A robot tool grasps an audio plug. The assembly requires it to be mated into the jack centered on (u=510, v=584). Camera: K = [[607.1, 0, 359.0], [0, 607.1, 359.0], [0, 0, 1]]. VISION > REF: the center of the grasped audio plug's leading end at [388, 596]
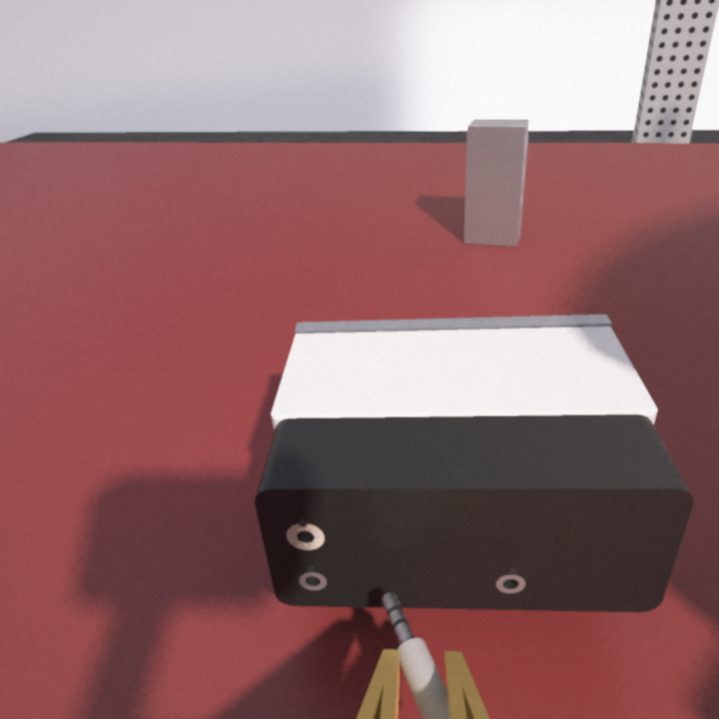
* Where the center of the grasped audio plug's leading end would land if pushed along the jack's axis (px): [388, 570]
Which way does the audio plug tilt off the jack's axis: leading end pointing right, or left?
Left
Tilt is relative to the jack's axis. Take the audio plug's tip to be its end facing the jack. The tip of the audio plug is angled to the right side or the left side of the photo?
It is angled to the left side.
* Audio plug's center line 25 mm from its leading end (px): [431, 697]
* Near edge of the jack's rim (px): [510, 578]
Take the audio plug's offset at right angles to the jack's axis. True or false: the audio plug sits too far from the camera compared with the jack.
False
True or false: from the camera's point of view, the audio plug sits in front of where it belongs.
True
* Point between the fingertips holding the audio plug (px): [422, 661]
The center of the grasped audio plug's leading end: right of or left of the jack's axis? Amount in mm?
Left, 28.7 mm
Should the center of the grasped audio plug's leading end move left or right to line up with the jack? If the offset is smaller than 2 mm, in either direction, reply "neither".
Right
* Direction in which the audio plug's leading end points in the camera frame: [-0.30, -0.47, 0.83]
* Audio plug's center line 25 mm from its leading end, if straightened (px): [384, 706]
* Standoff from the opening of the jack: 7.1 mm
